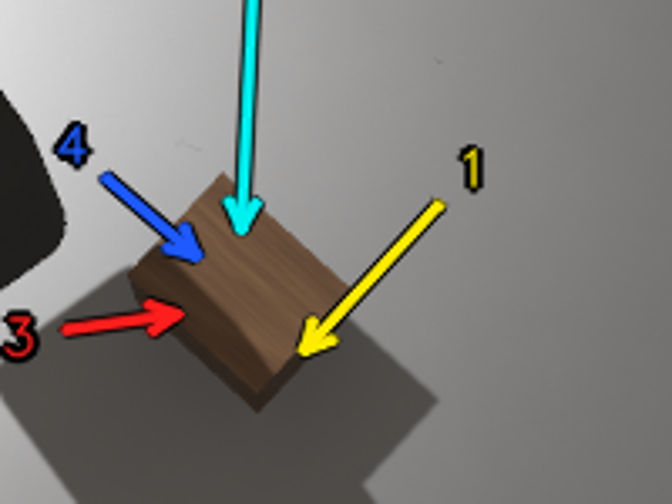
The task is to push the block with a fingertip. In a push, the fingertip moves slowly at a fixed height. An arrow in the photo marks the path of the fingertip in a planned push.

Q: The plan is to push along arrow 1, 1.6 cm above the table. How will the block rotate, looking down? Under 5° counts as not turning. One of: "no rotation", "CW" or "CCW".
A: CW
